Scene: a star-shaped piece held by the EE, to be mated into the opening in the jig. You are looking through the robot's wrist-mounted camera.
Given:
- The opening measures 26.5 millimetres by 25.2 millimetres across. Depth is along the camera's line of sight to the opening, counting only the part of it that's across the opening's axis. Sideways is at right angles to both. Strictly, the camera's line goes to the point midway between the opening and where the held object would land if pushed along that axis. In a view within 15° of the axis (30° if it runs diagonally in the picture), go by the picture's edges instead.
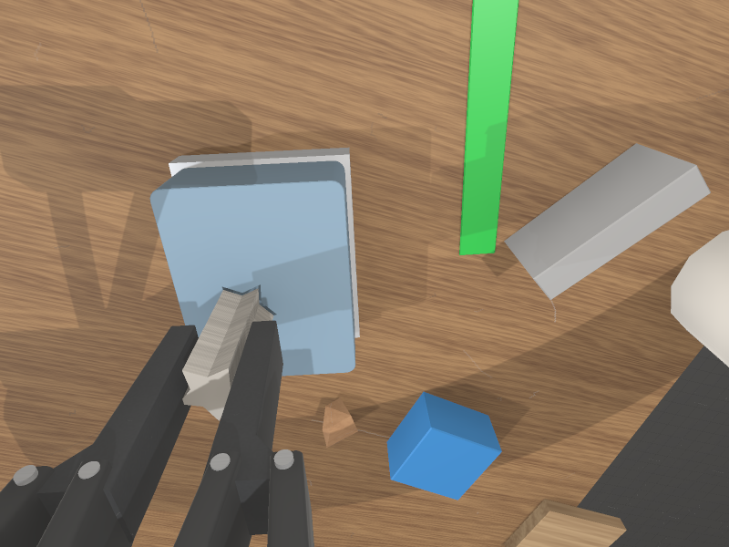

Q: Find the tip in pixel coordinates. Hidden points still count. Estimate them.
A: (244, 309)
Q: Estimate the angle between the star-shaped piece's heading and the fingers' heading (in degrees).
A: 1°
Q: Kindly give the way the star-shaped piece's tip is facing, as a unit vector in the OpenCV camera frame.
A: [-0.03, -0.47, 0.88]
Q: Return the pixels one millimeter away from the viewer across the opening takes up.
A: 1.9
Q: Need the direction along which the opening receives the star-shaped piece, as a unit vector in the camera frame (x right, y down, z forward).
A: [-0.03, -0.47, 0.88]
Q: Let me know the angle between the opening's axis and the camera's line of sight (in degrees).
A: 35°
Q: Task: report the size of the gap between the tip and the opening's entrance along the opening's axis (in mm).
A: 1.1 mm
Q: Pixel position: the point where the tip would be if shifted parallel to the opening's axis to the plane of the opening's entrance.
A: (245, 307)
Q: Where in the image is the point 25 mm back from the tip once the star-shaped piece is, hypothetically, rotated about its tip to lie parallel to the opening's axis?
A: (231, 344)
